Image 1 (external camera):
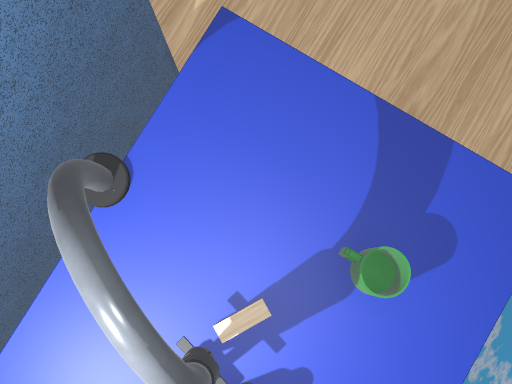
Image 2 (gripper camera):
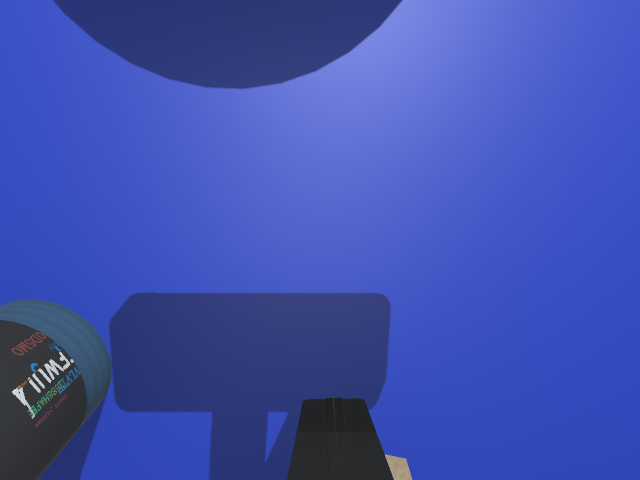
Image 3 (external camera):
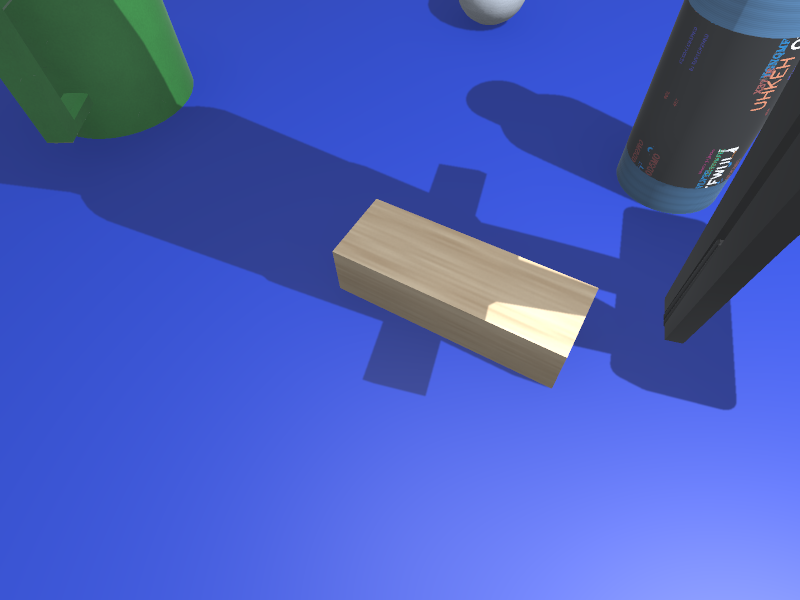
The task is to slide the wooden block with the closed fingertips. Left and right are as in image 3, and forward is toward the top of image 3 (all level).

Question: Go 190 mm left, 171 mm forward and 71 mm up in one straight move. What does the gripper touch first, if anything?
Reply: Nothing
